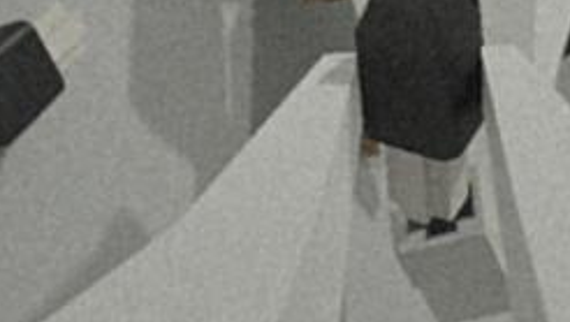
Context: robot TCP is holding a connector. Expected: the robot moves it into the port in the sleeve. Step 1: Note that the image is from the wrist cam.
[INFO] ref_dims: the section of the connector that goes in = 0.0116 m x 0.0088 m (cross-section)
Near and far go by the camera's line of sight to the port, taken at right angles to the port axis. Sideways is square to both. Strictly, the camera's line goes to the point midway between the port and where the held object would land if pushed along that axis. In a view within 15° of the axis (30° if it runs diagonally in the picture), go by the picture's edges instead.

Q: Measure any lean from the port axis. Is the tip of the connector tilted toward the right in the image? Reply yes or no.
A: no

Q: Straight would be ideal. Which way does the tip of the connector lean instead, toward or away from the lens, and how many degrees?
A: Toward the lens, 3°

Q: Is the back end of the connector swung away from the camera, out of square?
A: Yes

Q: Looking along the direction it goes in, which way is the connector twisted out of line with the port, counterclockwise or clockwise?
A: It's twisted 28° clockwise out of line.

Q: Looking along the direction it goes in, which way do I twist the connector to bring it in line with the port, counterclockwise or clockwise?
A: Twist it 28° counterclockwise.

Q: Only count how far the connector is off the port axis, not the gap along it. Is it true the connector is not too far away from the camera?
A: Yes
